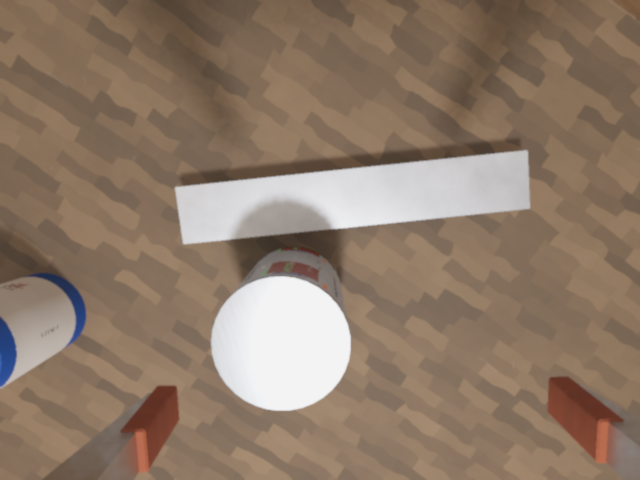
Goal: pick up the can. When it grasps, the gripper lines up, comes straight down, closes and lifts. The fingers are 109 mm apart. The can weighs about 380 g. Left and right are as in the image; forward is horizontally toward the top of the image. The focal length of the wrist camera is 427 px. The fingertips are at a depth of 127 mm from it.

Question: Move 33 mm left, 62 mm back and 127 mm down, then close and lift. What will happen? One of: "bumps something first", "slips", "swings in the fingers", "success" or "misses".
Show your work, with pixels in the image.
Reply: Open fingertips: (198, 392) and (377, 388)
Their height above the table: 82 mm
Way in: clear.
The fingers overlap it by 28 mm from their tips.
They meet a corner or a slope.
That's too steep for friction to hold.
Answer: slips
